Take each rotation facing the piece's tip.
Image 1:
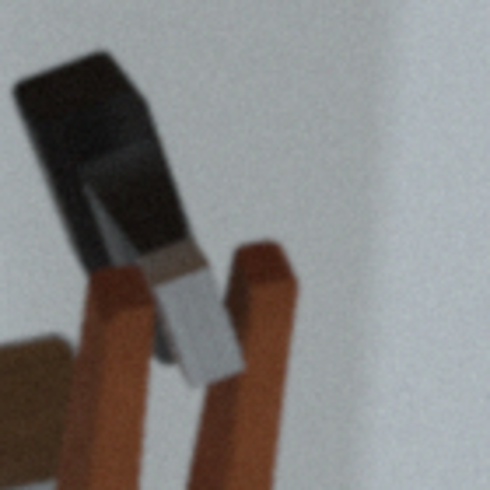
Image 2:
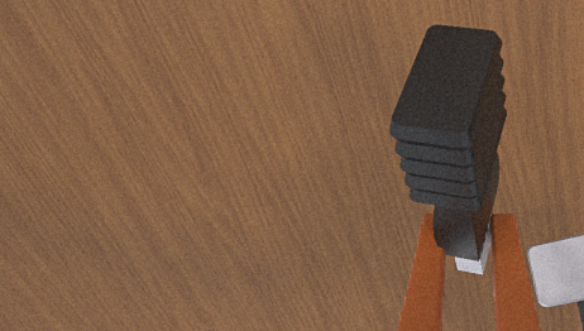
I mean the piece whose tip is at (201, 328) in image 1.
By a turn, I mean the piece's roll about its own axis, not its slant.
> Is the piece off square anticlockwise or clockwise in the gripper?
anticlockwise
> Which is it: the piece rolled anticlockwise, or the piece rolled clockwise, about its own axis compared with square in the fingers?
anticlockwise
